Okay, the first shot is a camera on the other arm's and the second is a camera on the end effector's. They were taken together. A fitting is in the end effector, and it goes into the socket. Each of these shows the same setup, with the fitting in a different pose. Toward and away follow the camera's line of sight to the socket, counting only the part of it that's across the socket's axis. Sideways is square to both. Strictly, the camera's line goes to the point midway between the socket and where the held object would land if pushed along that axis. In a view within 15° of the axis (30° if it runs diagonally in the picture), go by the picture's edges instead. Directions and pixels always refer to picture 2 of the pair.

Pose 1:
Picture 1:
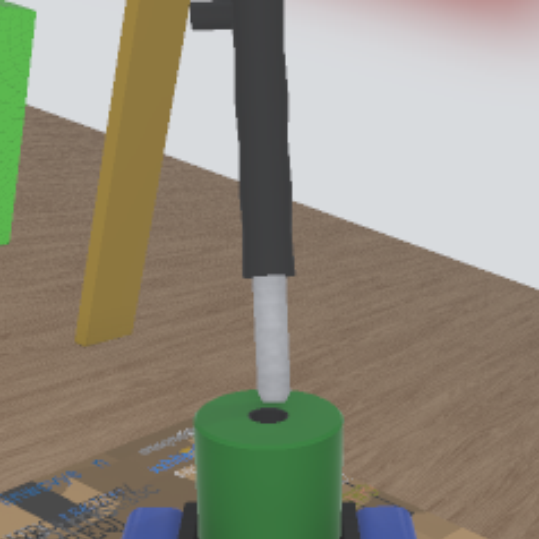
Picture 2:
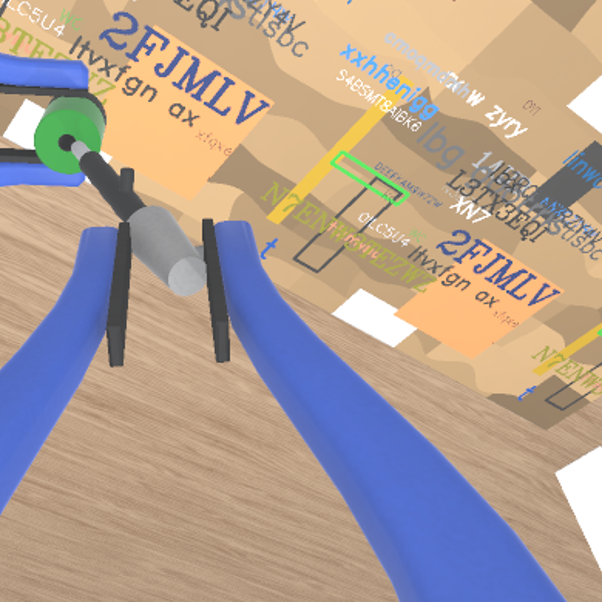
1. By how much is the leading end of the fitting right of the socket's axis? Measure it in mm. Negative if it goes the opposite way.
2.8
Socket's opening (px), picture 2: [67, 142]
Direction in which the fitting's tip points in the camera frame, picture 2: [-0.33, -0.39, 0.86]

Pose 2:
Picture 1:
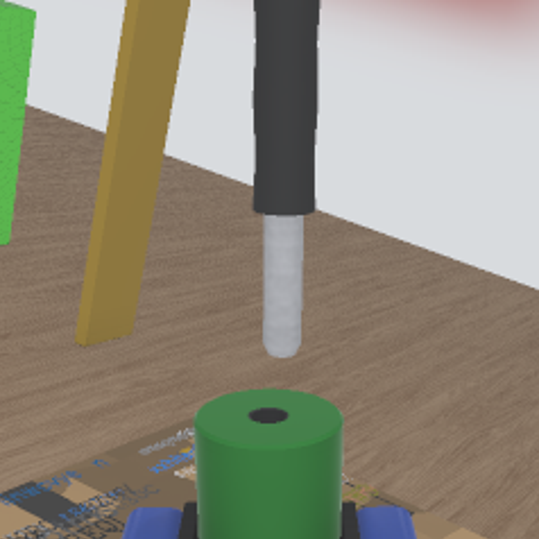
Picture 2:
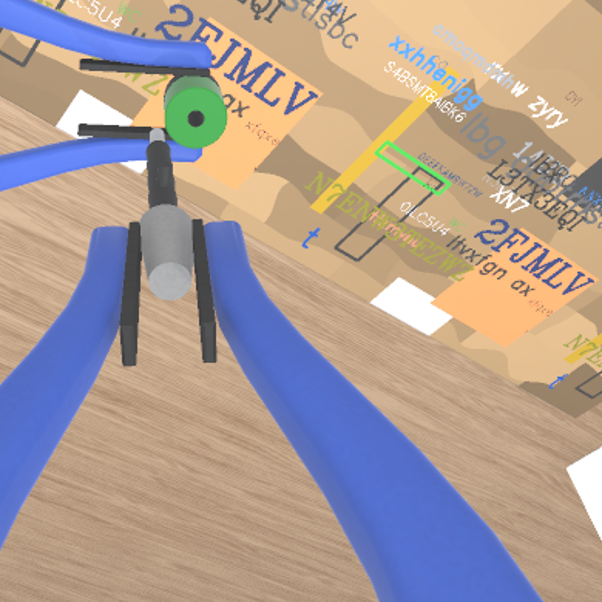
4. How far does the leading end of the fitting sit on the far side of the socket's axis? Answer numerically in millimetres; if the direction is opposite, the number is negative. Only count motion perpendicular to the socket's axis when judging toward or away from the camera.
0.0
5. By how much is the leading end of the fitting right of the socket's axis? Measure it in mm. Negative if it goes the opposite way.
-10.7
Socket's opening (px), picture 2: [195, 118]
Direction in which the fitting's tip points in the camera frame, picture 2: [-0.03, -0.44, 0.90]

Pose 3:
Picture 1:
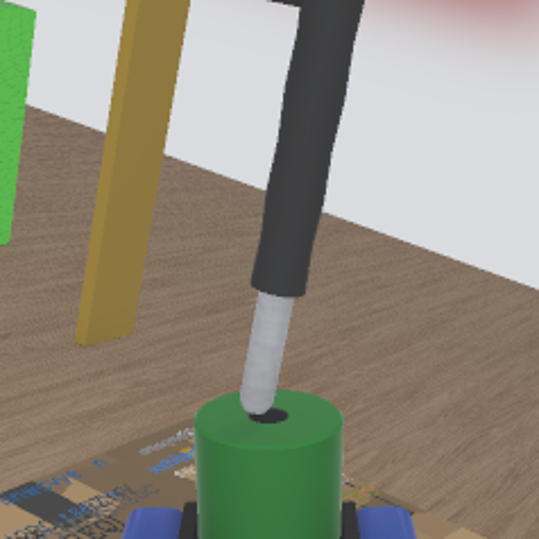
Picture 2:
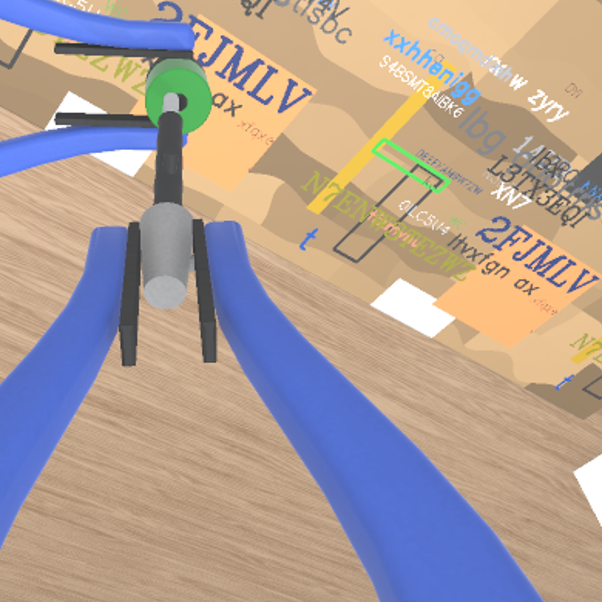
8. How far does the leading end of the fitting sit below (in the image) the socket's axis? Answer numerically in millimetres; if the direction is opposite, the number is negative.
-1.6
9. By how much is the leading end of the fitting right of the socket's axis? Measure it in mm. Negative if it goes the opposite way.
-2.0
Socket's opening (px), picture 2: [178, 102]
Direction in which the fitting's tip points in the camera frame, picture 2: [0.02, -0.58, 0.82]

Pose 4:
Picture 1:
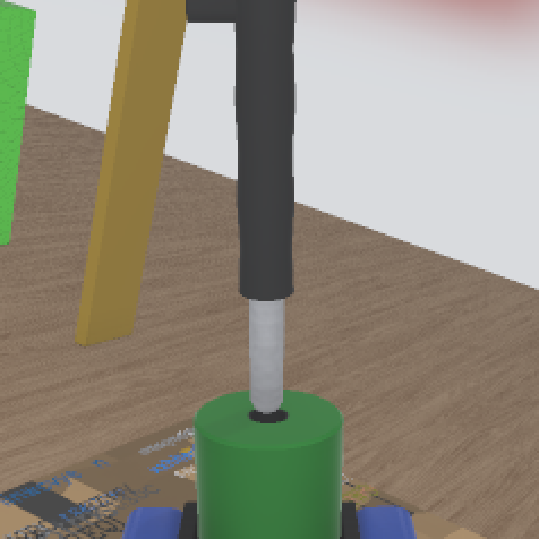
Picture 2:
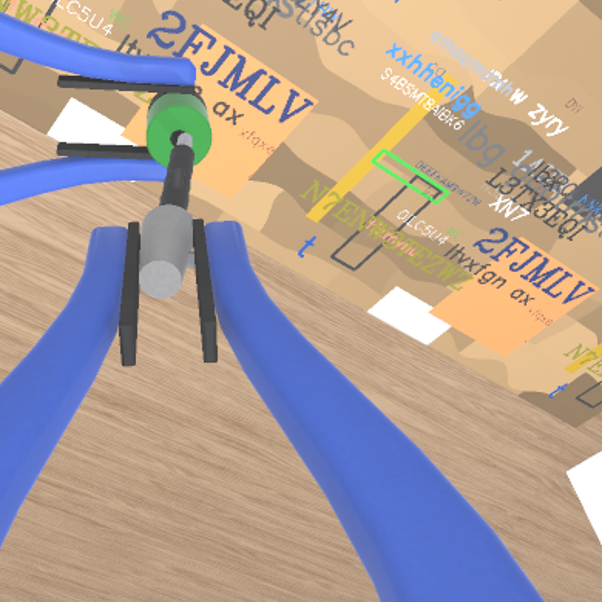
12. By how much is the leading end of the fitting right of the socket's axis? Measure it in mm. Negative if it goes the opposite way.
1.7
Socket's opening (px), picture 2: [179, 138]
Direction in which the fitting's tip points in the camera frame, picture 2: [0.08, -0.43, 0.90]

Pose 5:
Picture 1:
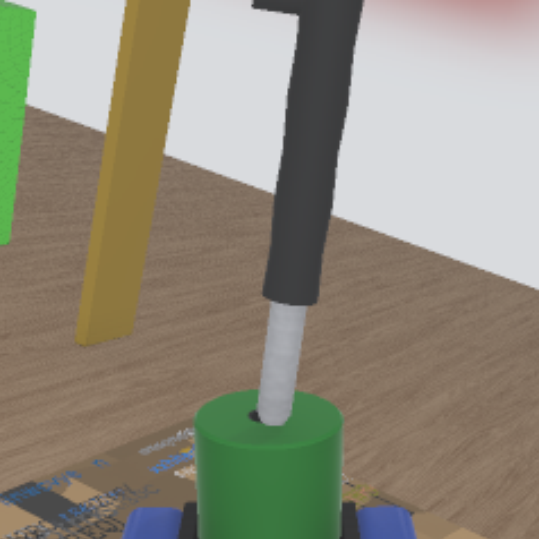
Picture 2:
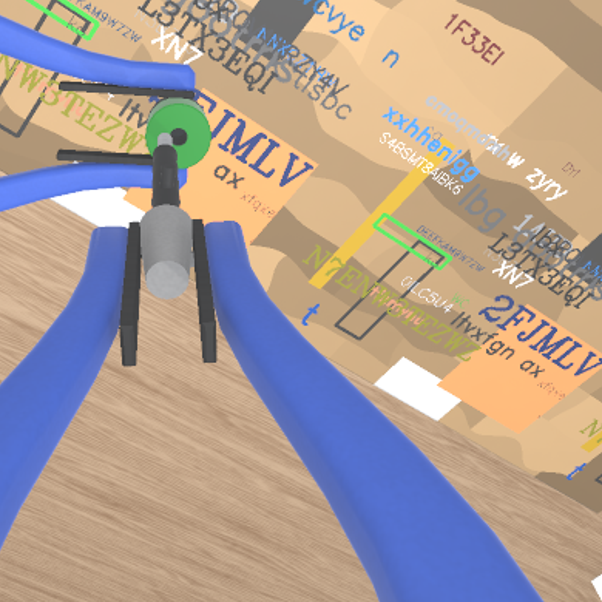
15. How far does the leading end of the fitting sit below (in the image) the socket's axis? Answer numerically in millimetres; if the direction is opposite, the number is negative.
0.2
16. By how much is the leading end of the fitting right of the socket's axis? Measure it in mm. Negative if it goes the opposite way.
-3.6
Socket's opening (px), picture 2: [178, 137]
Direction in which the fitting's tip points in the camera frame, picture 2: [0.00, -0.43, 0.90]

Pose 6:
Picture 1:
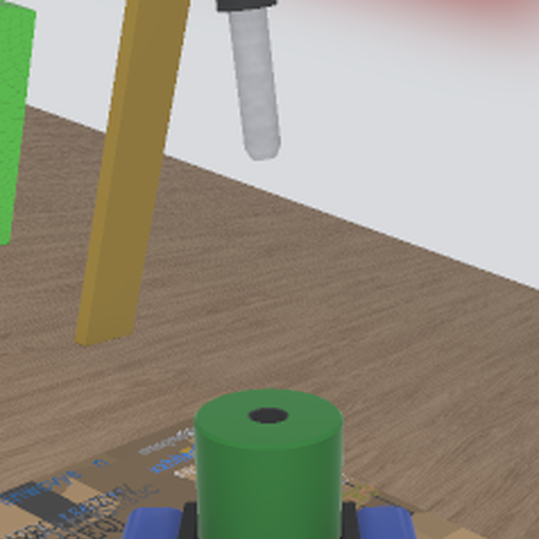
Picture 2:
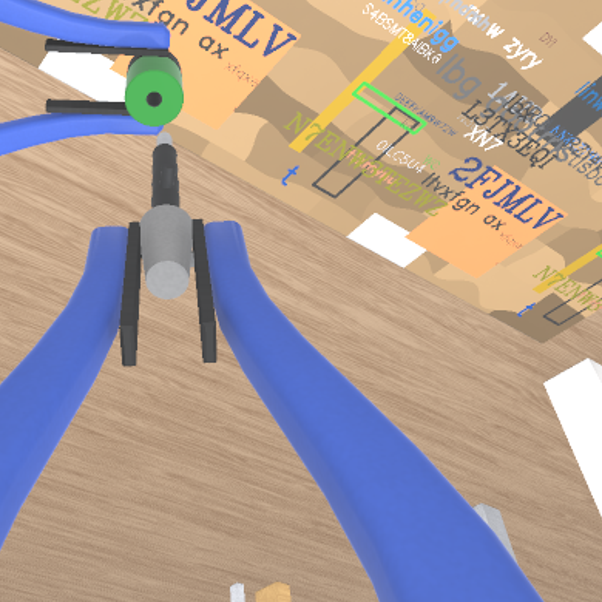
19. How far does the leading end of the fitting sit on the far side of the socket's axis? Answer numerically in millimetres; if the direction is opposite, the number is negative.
0.0
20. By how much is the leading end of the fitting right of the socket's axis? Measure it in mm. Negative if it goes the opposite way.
2.7
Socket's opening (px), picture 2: [154, 99]
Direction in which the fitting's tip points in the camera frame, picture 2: [0.00, -0.43, 0.90]
